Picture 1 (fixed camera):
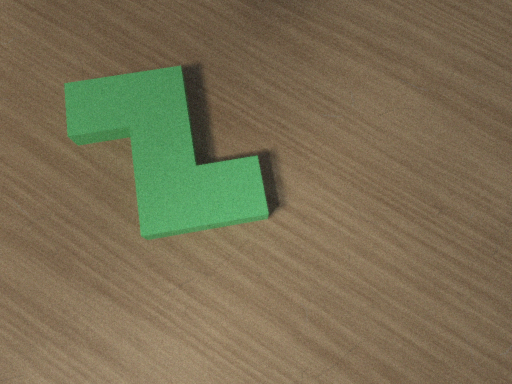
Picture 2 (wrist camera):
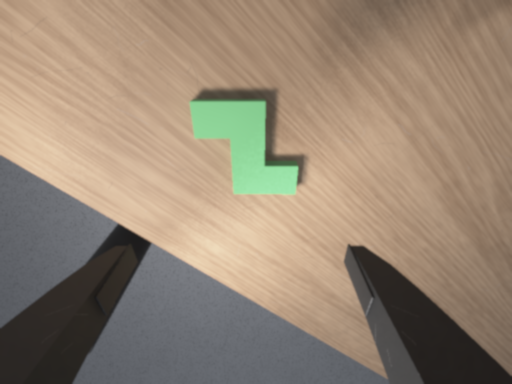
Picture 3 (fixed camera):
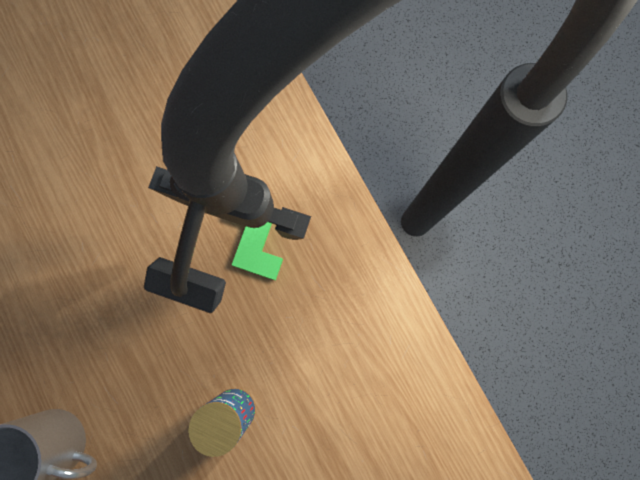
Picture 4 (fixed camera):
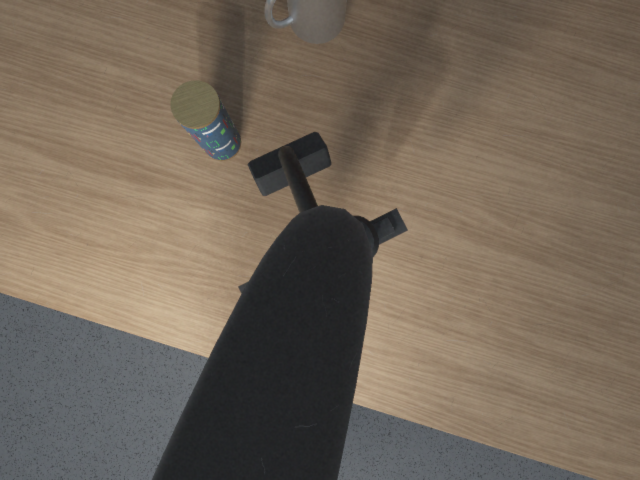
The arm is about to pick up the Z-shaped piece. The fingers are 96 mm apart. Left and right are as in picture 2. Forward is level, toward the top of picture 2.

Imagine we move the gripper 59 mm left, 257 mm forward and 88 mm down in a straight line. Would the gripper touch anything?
Yes
